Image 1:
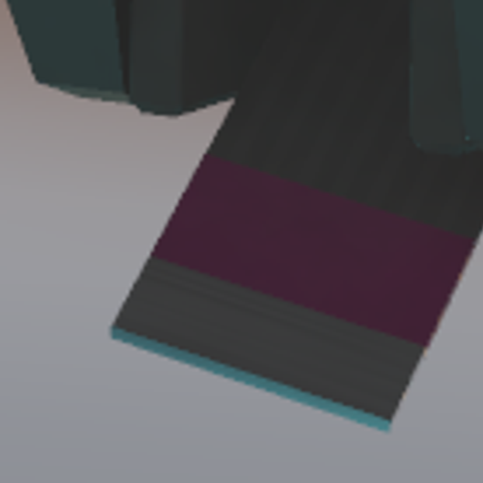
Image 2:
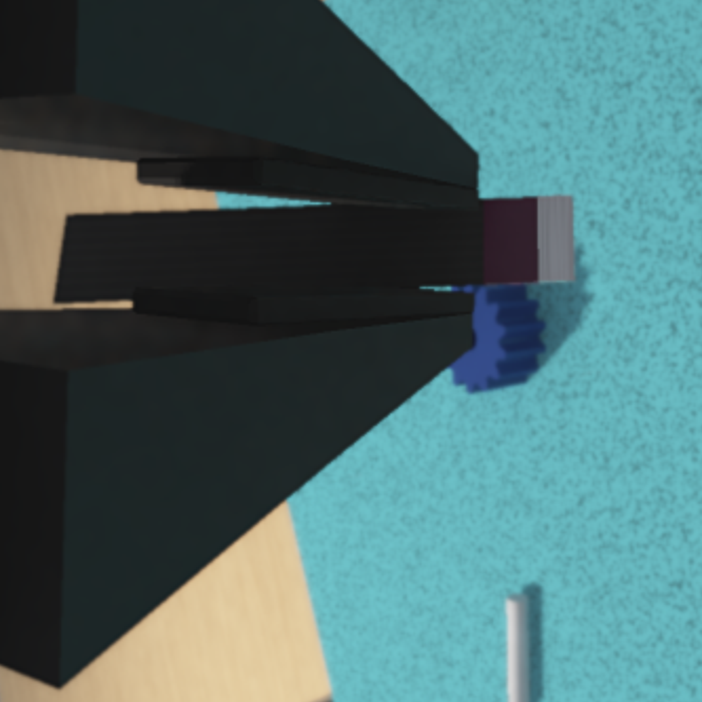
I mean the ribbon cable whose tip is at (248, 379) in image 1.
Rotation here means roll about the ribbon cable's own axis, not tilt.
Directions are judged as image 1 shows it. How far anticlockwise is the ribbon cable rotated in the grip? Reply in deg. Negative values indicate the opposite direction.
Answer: -17.8
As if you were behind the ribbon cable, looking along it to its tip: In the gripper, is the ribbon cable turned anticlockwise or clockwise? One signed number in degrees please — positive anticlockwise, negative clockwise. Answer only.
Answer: 17.8
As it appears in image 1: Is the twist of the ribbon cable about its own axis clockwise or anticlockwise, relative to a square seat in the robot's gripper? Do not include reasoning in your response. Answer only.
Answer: clockwise
